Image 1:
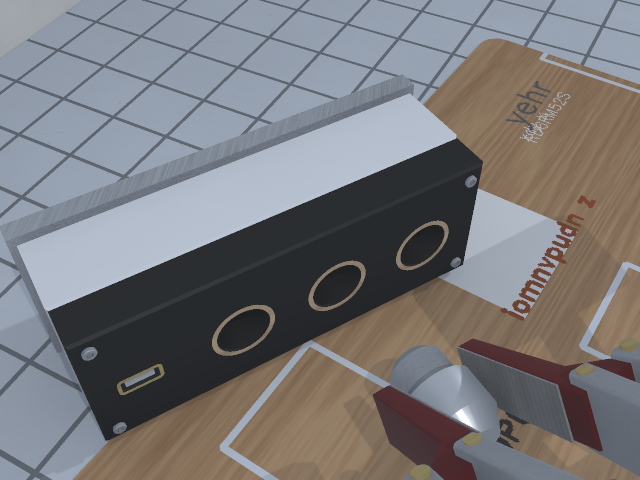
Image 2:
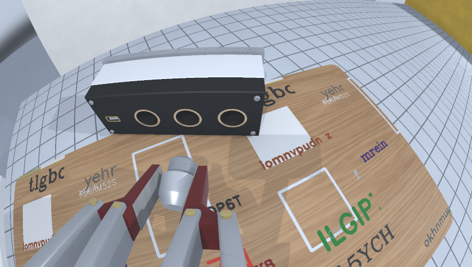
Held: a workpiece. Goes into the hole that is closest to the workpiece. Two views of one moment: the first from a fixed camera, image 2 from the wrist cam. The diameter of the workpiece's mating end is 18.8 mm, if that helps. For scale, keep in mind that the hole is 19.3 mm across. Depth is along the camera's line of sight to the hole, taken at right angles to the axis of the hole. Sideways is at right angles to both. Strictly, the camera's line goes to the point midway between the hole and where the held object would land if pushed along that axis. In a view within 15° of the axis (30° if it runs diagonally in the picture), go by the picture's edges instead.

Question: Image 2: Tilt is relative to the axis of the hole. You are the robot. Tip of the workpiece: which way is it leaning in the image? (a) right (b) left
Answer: a
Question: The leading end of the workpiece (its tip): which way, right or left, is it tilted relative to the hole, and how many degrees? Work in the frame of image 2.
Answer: Right, 2°
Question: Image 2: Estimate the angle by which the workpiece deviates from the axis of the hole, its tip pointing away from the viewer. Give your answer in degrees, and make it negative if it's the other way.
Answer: 1
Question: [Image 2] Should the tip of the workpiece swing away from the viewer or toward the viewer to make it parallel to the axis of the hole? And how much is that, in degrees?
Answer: Toward, 1°
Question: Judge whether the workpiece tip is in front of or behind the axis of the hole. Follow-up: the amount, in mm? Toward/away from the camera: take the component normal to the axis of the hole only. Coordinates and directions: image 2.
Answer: In front, 2.5 mm
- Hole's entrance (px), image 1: (337, 286)
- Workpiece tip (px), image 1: (410, 360)
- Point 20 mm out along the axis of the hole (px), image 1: (369, 327)
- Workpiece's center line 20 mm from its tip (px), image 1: (448, 408)
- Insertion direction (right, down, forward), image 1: [-0.51, -0.63, 0.58]
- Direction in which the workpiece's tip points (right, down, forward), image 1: [-0.49, -0.62, 0.61]
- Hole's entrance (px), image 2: (187, 118)
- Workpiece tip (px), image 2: (183, 160)
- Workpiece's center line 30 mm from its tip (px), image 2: (176, 201)
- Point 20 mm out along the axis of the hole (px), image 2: (183, 139)
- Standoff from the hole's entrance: 38.2 mm
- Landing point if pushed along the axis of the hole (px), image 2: (190, 116)
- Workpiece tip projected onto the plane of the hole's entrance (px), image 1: (345, 279)
